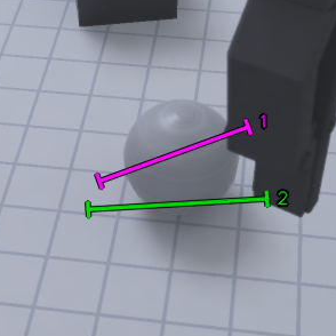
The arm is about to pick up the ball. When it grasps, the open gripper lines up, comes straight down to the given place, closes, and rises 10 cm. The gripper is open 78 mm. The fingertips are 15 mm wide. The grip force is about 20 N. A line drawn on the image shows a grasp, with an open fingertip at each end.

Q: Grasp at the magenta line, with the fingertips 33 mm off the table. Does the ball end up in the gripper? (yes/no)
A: yes
